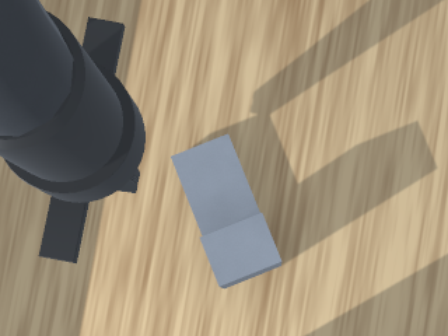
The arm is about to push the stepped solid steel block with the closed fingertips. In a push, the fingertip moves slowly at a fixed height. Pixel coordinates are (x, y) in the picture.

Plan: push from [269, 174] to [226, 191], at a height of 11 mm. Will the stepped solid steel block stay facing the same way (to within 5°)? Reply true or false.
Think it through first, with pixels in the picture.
In the picture, it goes mostly left.
The center of mass is at [233, 230].
The push's line passes above the center of mass.
Pushing left, above the center of mass, turns it counterclockwise.
Answer: false
